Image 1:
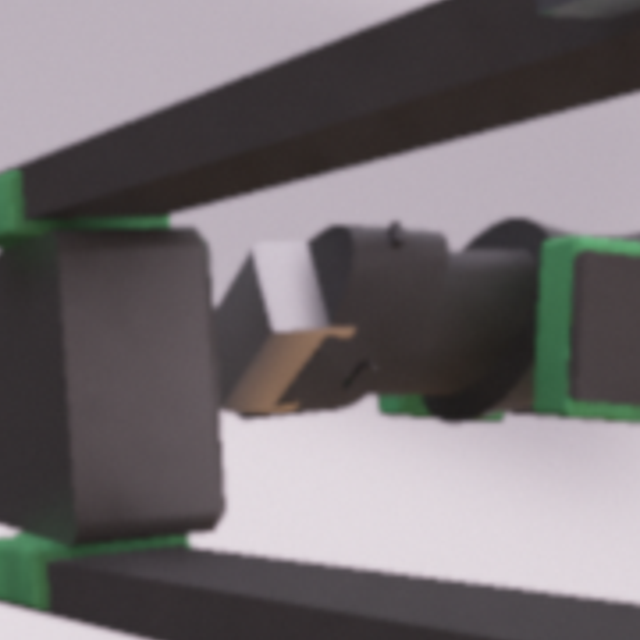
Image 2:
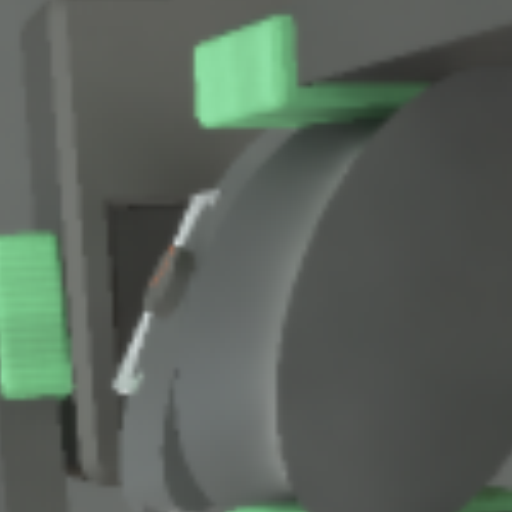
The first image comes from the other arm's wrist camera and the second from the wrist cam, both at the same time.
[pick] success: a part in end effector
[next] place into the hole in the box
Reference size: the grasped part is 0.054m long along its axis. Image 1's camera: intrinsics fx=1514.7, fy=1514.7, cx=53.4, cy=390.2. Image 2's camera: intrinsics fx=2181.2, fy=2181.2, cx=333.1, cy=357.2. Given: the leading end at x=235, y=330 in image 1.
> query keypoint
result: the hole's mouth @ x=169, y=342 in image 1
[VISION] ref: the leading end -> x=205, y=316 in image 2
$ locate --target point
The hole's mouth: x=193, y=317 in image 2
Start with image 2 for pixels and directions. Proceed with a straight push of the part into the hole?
No. Roll the part 28° counterclockwise, as seen from its tail end. Then guide it straight in.

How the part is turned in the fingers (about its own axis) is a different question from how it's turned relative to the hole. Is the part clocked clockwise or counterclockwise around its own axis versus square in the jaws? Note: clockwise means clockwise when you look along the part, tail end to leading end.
Clockwise

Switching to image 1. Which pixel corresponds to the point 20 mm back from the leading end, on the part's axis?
x=401, y=326

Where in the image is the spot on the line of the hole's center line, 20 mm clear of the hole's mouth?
x=338, y=332

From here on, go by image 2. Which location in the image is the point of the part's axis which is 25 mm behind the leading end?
x=295, y=311

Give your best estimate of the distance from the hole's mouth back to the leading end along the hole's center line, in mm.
8 mm

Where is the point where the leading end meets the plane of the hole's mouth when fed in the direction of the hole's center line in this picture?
x=184, y=318

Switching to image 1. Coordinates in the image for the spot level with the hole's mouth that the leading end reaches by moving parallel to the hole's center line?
x=168, y=334

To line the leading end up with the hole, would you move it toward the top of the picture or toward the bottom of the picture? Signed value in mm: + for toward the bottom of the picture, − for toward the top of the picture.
1

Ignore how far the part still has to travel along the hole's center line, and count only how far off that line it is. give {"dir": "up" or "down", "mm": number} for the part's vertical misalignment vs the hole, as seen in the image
{"dir": "up", "mm": 1}
